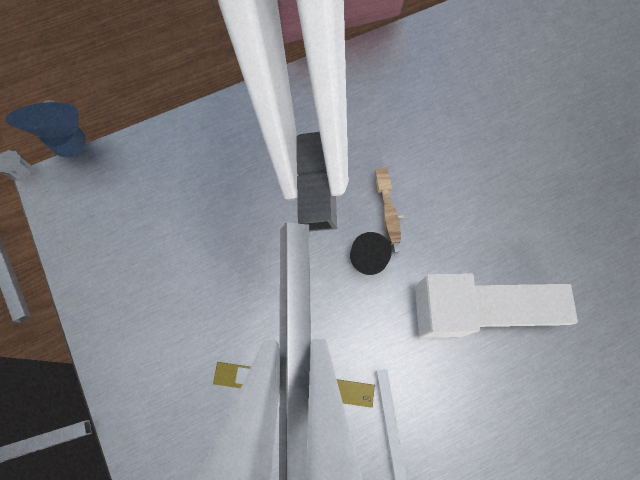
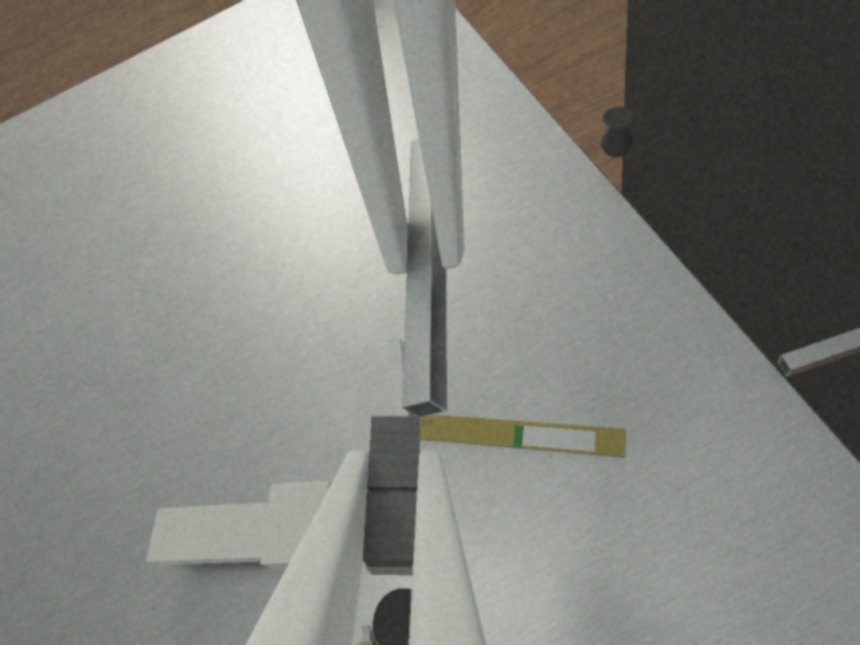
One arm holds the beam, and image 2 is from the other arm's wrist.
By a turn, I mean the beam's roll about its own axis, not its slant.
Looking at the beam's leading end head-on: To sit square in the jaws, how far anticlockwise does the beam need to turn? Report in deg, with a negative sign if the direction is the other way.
-21.5
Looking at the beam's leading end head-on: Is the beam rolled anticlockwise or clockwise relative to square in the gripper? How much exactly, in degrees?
21.5° anticlockwise
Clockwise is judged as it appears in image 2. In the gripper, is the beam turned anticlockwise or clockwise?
Anticlockwise
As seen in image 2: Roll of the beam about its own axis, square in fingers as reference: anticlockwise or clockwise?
Anticlockwise
